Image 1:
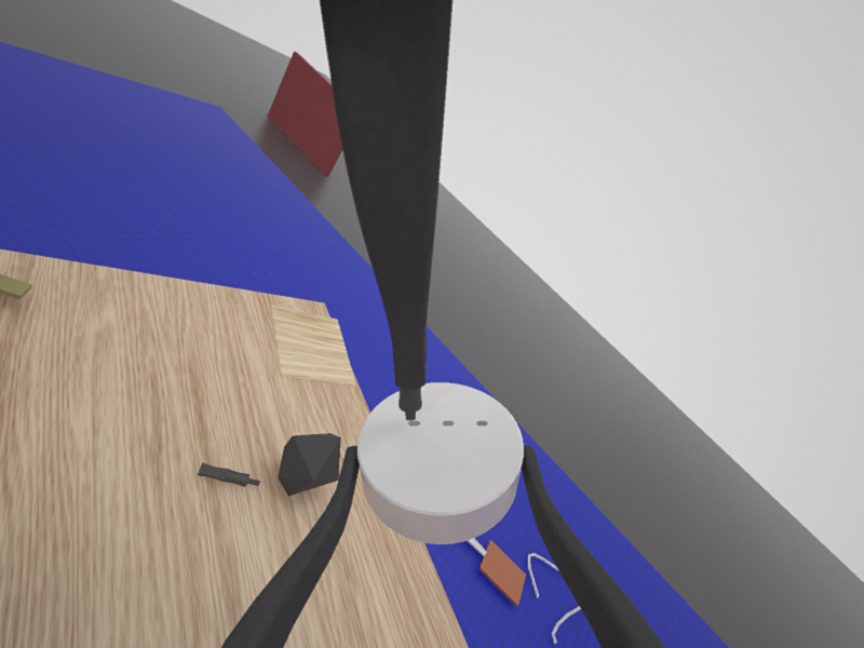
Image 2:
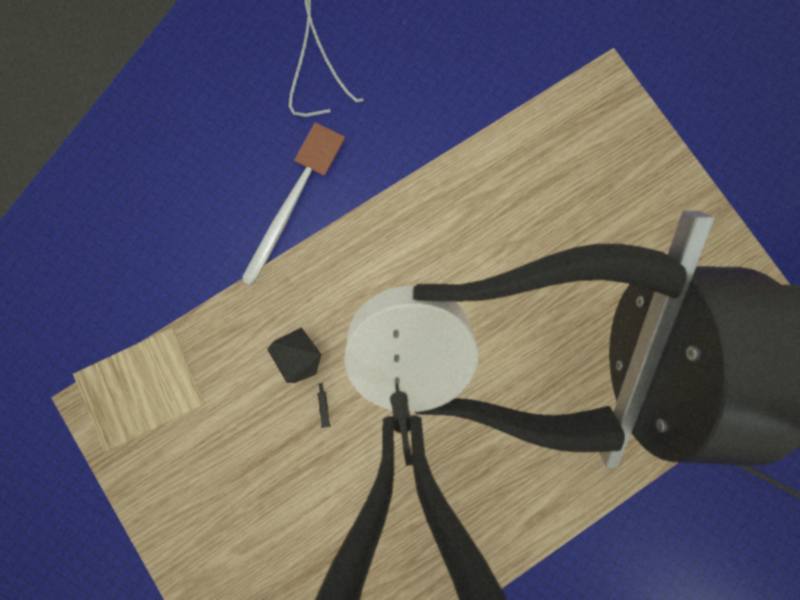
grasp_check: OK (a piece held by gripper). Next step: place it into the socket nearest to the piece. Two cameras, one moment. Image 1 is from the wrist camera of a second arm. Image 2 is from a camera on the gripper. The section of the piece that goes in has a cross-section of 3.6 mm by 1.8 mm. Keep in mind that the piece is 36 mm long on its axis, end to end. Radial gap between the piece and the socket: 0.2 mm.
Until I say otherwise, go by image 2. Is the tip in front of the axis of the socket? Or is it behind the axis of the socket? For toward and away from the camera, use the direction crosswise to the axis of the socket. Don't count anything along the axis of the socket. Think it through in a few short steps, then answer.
Image 2: tip at (396, 386), socket at (397, 381)
Image 1: tip at (410, 418), socket at (414, 423)
Let g be the gap along the axis, d the offset away from image 2's camera, and s the offset to the right in image 2
s ≈ -0.2 mm
In image 2 it looks 2.2 mm out along the axis: 0.64 g + 0.77 d = 2.2
In image 1 it looks -1.1 mm across the axis (right is positive): -1.0 d - 0.07 s = -1.1
Solving: g = 2.1 mm, d = 1.1 mm
So: behind

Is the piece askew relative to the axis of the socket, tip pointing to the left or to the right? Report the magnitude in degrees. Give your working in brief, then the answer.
Tip at (396, 386)
30 mm back along its center line: (405, 442)
If it were straight, that would be at (398, 444)
The difference has a component of 7.2 px to the right
At about 2.91 px/mm, that's 7.2 / 2.91 = 2.5 mm
Its back end leans asin(2.5 / 30) = 5° that way, so its tip points to the left
So: left, 5°

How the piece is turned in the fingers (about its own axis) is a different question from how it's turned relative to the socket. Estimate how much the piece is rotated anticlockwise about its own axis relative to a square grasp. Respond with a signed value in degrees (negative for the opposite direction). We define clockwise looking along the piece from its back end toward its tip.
6

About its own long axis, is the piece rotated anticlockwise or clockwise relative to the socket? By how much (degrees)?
anticlockwise, 6°

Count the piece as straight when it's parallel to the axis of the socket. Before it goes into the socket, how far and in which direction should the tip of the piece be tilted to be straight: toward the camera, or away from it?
2° toward the camera

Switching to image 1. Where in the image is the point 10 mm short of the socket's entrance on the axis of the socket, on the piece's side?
(413, 402)

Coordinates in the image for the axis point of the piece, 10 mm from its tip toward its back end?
(410, 399)

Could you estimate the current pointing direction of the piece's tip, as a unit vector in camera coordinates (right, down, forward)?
[-0.03, 0.76, 0.64]

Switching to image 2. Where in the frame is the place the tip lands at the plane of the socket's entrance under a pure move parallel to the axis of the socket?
(396, 383)

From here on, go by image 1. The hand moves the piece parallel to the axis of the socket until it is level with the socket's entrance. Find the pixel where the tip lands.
(410, 422)

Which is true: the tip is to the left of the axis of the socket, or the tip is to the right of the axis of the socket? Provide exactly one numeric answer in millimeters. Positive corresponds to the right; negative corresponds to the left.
-1.1
